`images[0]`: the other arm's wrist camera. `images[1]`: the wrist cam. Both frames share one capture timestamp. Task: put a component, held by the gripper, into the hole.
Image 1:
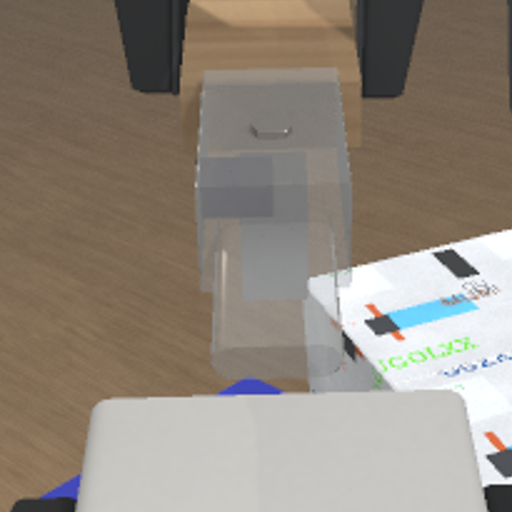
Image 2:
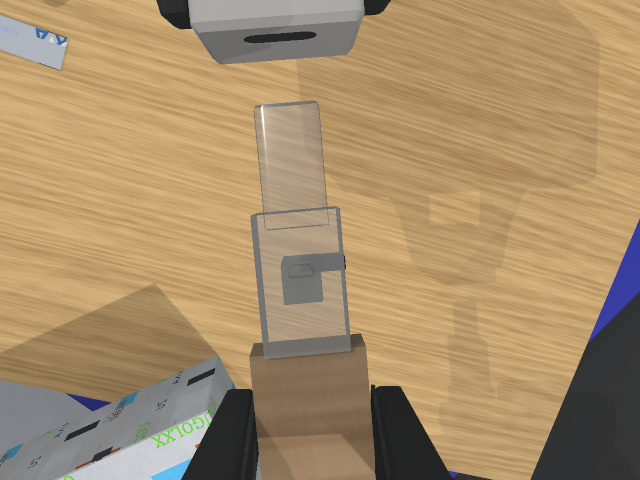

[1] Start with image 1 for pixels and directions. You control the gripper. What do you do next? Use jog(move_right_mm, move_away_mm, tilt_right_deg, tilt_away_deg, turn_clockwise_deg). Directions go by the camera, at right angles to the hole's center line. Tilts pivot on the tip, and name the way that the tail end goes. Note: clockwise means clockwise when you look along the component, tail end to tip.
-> jog(0.0, 0.0, 0, 0, 0)
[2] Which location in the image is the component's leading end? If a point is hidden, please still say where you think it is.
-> (277, 362)
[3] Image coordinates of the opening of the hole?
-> (280, 456)
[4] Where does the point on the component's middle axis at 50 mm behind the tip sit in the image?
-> (270, 92)
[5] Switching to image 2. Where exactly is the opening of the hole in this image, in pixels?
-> (280, 37)
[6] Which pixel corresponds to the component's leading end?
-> (286, 104)
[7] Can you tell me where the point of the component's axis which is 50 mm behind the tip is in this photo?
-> (310, 377)
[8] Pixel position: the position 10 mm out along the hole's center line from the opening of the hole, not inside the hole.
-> (285, 95)
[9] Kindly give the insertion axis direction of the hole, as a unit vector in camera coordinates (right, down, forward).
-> [-0.08, -0.99, -0.09]
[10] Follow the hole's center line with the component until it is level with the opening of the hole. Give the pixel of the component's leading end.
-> (280, 37)
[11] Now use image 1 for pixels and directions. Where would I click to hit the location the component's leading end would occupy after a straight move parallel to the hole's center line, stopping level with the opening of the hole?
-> (280, 456)
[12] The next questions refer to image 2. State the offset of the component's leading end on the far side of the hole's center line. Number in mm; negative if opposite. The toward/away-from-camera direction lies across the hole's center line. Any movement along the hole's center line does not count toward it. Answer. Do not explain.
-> 0.0
